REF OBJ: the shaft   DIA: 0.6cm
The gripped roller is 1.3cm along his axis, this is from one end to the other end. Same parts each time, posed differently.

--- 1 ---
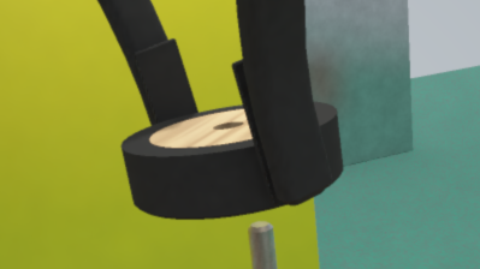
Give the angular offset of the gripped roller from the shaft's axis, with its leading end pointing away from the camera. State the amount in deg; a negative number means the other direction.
0
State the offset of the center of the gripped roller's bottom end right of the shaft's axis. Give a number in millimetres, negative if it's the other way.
-4
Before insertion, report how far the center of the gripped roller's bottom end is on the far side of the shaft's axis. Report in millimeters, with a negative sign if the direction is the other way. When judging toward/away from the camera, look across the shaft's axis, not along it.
-2
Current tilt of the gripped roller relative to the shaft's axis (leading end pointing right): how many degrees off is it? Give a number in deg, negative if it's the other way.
3
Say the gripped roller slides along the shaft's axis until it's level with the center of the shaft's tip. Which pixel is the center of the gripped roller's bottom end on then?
(243, 229)

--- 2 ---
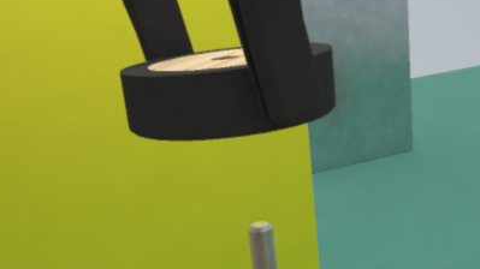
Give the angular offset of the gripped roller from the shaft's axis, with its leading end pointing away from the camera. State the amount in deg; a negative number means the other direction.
0
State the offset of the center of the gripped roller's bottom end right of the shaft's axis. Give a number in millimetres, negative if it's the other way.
-3
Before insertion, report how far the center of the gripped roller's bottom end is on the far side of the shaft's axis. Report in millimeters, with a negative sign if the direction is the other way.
6
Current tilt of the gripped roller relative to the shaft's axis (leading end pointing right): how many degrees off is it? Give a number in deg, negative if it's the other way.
0
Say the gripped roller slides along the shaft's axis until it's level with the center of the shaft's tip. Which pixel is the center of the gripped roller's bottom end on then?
(244, 217)

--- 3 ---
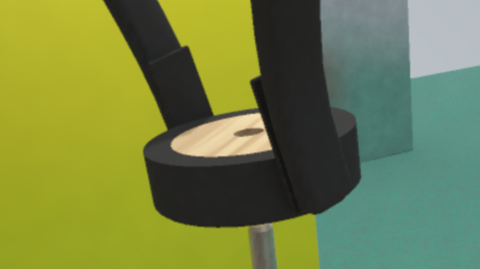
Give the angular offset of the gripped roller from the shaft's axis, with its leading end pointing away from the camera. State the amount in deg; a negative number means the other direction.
2
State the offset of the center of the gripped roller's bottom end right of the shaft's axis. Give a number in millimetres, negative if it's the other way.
0
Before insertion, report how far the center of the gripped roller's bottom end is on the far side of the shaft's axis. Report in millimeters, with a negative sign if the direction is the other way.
0
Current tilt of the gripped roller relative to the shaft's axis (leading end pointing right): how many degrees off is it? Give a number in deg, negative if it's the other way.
2
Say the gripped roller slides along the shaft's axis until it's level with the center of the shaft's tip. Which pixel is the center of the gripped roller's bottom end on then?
(260, 224)

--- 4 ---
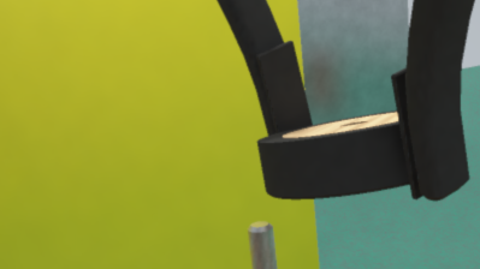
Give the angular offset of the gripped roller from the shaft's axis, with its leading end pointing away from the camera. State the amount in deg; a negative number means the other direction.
-8
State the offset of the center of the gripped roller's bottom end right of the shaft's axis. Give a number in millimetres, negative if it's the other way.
25
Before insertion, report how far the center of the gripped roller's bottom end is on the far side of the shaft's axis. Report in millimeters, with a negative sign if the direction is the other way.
14
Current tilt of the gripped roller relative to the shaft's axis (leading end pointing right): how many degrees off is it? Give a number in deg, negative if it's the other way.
4
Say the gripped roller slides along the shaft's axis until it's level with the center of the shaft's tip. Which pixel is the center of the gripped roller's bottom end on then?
(363, 197)

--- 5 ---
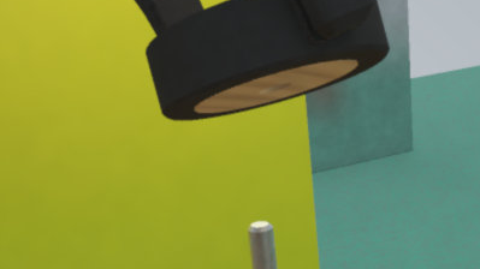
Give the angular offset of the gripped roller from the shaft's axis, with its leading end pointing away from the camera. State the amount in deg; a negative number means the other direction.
-17
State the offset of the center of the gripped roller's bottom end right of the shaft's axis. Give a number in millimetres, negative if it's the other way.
7
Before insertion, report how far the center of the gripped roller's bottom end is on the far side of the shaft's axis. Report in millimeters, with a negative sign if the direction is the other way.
-10
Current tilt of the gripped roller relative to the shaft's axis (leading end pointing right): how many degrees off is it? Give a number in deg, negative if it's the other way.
9
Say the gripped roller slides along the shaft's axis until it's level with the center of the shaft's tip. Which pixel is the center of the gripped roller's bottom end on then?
(289, 236)

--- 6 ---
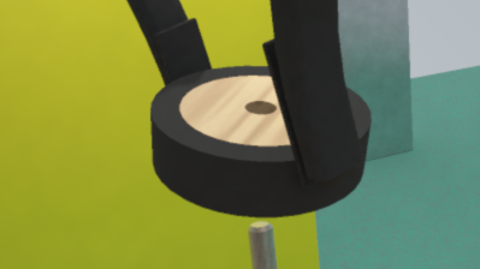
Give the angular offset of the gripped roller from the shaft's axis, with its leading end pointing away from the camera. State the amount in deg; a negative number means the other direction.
16
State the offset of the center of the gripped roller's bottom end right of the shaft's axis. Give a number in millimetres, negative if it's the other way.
1
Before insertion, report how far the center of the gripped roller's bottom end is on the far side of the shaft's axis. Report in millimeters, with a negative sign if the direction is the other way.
1
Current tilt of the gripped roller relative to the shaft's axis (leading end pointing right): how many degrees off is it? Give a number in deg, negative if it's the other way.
-8
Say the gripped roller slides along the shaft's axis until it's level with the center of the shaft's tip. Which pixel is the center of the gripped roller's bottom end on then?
(264, 222)

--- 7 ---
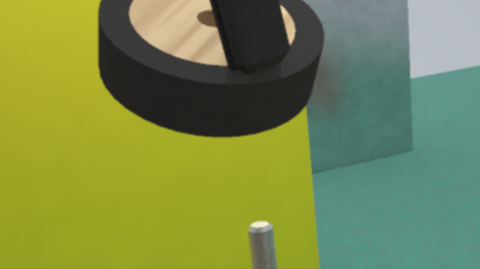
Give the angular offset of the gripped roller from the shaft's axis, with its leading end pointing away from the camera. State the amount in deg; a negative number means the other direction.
27
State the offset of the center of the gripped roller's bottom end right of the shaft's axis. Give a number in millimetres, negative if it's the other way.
-8
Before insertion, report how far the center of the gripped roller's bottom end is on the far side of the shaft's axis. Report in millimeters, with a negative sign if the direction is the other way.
5
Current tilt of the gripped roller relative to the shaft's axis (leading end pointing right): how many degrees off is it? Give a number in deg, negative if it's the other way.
-13
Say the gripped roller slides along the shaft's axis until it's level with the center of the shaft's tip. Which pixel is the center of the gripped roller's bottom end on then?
(225, 221)

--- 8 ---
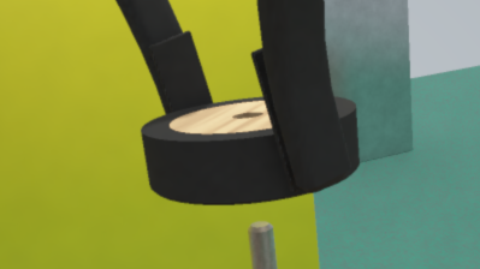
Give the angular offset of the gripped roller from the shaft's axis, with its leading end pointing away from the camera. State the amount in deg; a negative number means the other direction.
0
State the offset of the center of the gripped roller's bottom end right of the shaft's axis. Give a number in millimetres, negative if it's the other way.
0
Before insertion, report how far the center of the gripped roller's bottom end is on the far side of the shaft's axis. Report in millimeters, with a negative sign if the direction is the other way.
0
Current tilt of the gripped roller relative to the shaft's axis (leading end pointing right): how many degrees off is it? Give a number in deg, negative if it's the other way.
0
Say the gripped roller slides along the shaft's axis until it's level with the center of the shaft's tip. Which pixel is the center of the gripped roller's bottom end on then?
(259, 224)
